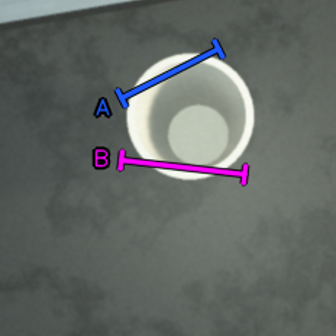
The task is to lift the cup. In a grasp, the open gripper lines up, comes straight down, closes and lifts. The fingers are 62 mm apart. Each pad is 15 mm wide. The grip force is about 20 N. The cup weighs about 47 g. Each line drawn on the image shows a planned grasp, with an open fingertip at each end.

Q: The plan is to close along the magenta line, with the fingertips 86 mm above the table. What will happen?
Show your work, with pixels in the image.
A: Open fingertips: (121, 160) and (244, 174)
Way in: clear.
Between the pads: nothing. They close 3 mm short of it.
Answer: The fingers miss it, and close on air.
